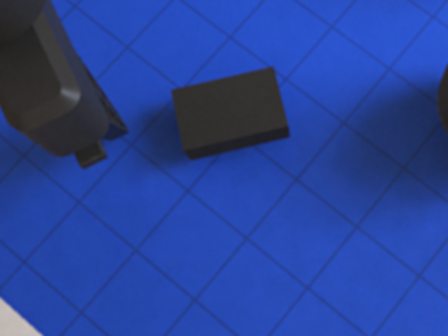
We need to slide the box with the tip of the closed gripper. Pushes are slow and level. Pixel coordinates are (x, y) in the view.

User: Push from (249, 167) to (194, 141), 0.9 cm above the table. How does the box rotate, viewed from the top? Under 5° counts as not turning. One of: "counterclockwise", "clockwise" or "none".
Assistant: clockwise
